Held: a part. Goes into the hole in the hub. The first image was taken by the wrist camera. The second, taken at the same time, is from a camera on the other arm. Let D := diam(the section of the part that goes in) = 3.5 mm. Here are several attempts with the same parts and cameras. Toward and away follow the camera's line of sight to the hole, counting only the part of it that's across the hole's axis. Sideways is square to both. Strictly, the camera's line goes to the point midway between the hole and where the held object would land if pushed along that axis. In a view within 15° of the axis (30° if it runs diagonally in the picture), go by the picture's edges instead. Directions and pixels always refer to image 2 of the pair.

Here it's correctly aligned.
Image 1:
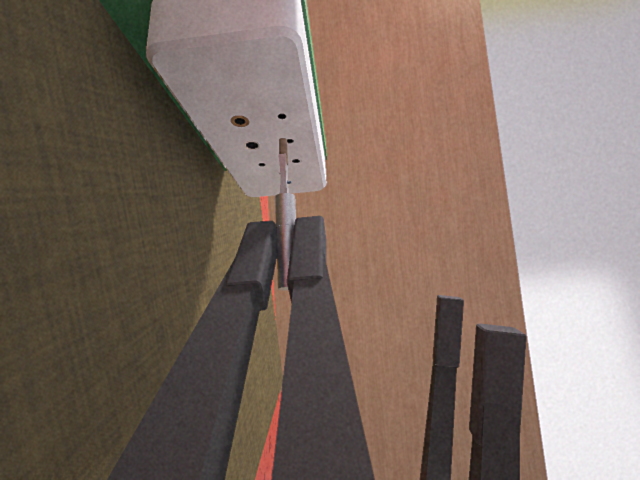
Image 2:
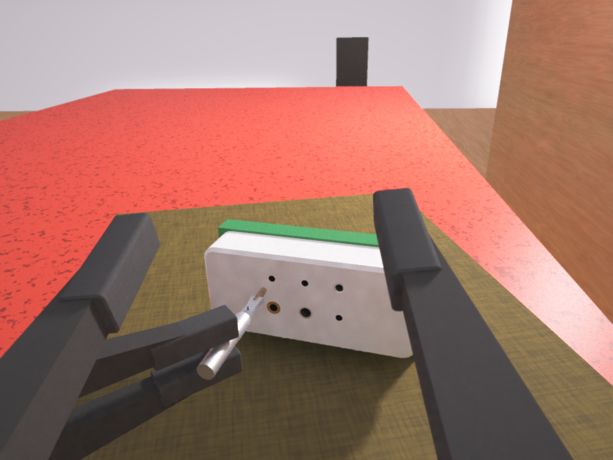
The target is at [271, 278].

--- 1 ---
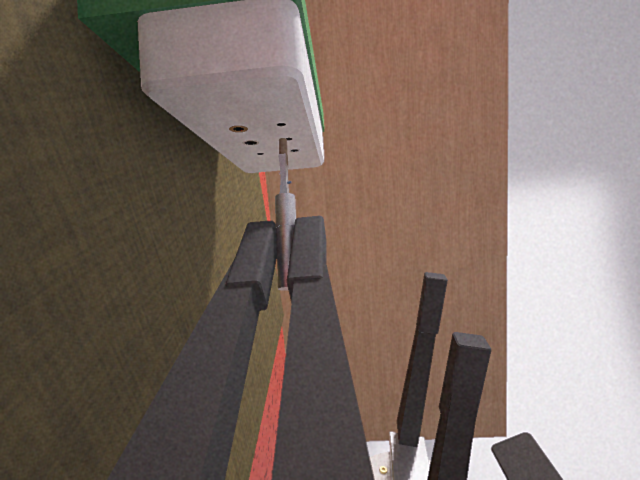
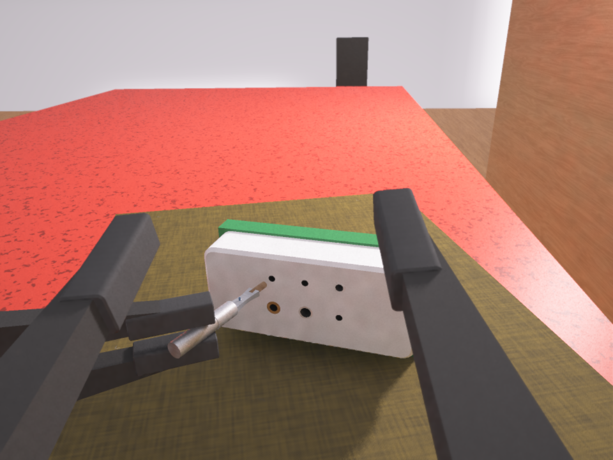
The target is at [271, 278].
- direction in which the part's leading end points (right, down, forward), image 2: [0.53, -0.35, 0.78]
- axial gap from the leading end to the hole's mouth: 7.2 mm

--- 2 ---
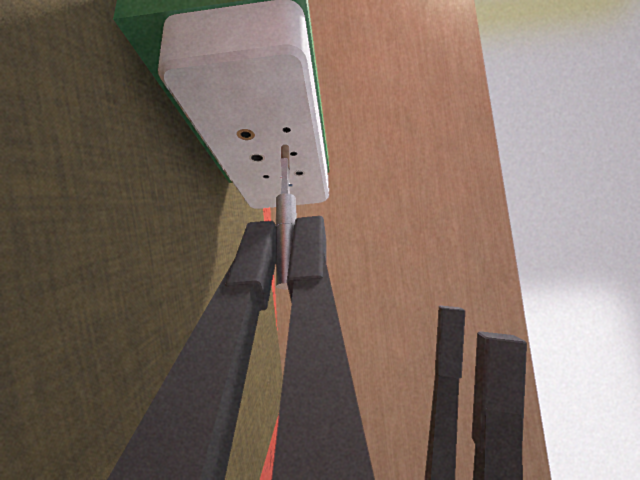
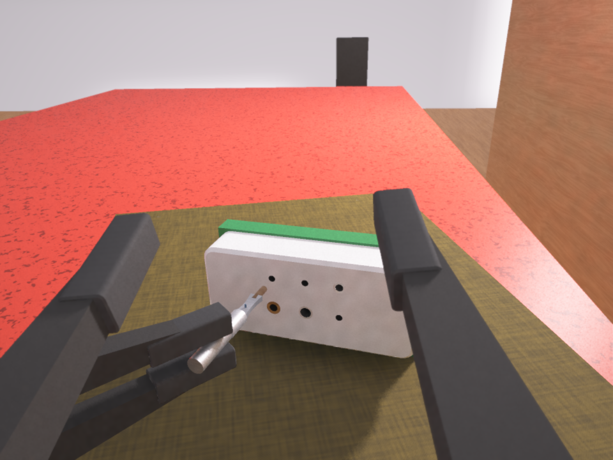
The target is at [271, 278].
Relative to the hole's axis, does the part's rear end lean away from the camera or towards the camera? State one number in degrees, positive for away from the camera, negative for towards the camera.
+3
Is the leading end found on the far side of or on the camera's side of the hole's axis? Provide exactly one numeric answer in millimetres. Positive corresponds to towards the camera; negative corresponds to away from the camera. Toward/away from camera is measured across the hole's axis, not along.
-1.0
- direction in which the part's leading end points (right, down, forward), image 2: [0.37, -0.39, 0.85]
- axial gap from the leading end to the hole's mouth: 9.4 mm

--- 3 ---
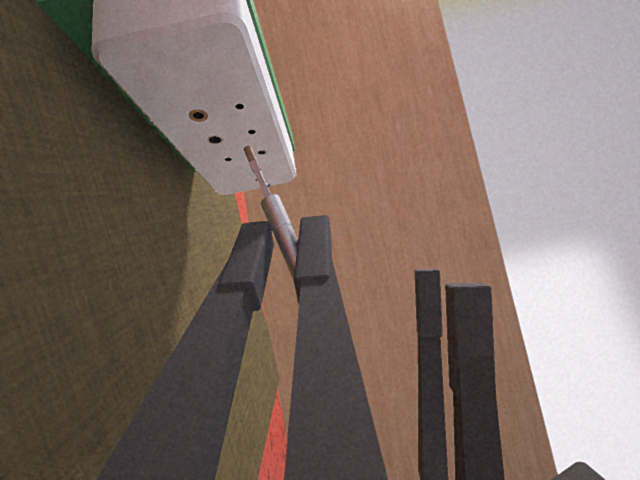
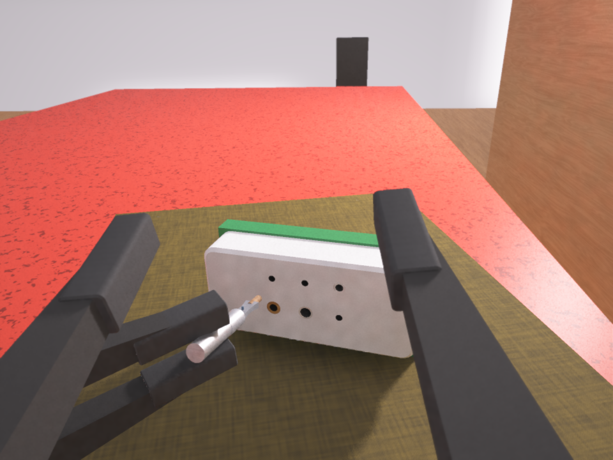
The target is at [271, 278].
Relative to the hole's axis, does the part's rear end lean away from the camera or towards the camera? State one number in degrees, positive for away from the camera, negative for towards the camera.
-12
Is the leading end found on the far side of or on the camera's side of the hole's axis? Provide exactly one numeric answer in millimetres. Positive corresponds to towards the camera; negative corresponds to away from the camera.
+1.1
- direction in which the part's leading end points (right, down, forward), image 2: [0.27, -0.18, 0.95]
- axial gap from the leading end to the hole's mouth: 20.7 mm

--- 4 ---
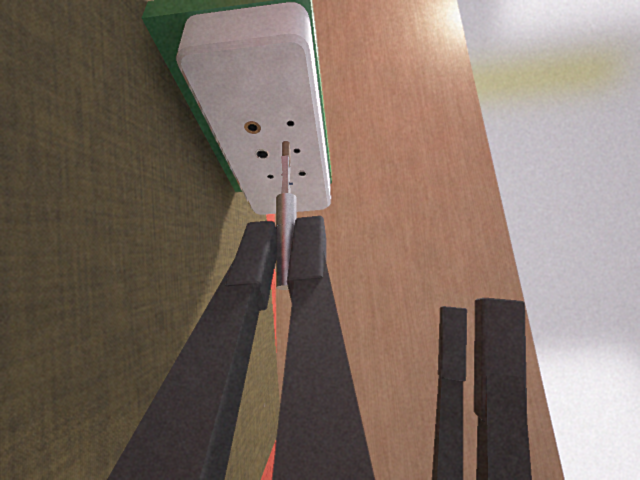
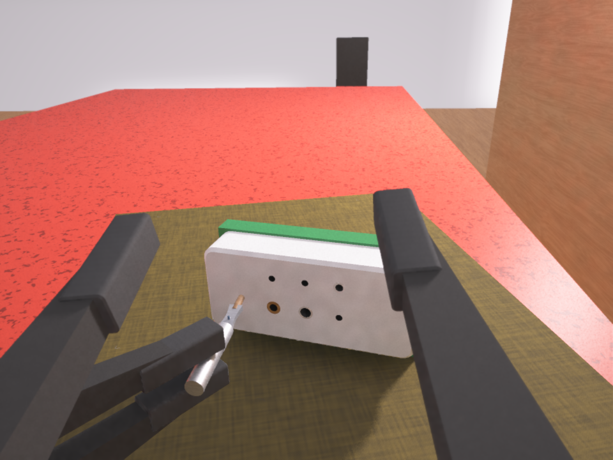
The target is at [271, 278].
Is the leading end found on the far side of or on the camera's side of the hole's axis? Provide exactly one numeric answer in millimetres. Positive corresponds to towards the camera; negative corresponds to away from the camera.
-5.0
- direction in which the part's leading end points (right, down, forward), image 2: [0.16, -0.42, 0.90]
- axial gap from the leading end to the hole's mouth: 20.9 mm

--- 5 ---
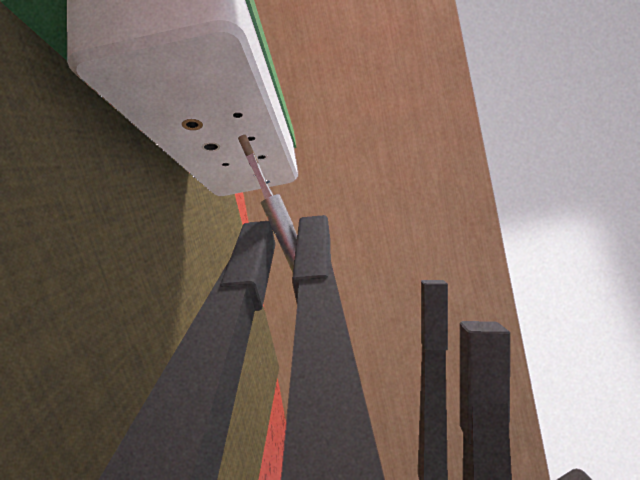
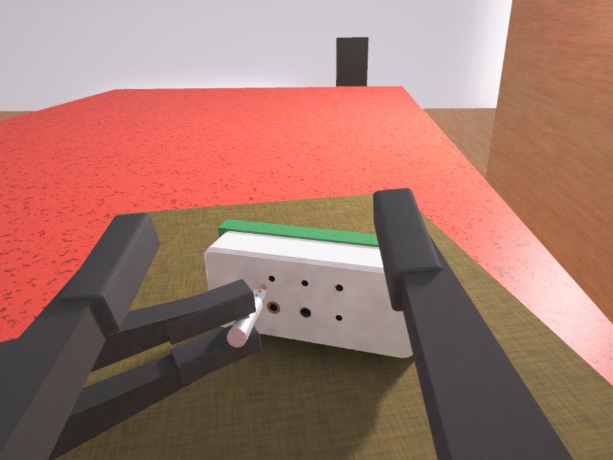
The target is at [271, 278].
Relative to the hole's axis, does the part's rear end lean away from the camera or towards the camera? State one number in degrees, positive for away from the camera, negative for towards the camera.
-18
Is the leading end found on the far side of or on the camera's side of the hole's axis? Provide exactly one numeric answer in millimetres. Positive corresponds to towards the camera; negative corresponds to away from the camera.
+0.1
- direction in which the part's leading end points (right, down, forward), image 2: [0.07, -0.19, 0.98]
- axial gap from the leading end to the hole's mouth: 10.1 mm
